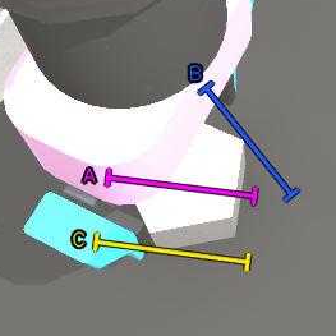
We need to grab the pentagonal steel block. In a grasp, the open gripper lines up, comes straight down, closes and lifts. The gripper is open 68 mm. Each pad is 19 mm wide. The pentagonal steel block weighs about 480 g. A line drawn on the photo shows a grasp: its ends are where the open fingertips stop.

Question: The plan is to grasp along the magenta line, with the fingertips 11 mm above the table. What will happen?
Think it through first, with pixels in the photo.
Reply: Open fingertips: (108, 177) and (254, 196)
Way in: clear.
The fingers overlap it by 18 mm from their tips.
Width at the pads: 53 mm
Once gripped, the pads press on it head-on.
Weight: about 480 g
Center of mass: (186, 183), 3 mm horizontally from the middle of where it's gripped
The pads can hold that.
Answer: It's held firmly, and lifts cleanly.
